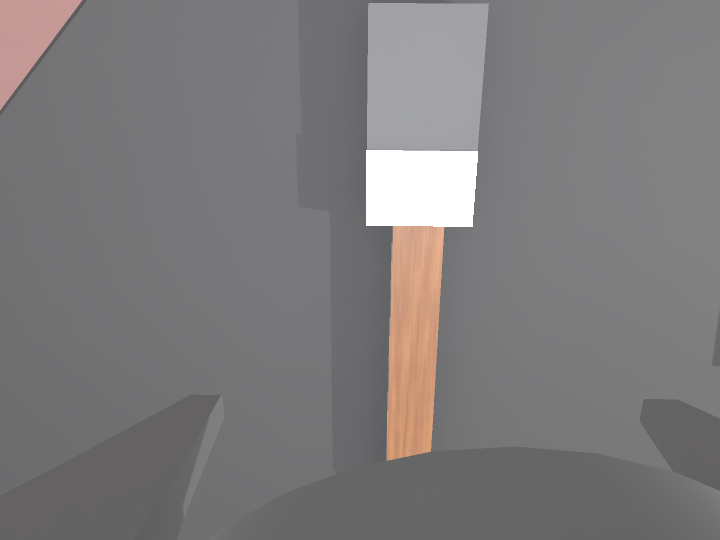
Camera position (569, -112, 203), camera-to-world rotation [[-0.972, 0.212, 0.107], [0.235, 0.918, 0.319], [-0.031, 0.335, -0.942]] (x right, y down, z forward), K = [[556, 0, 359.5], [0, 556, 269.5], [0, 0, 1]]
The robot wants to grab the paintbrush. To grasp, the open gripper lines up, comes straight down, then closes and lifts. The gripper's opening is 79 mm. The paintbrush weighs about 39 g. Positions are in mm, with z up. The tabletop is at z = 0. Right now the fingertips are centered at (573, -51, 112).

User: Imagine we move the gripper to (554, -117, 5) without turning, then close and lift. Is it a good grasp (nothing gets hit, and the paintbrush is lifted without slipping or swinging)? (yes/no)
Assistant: yes
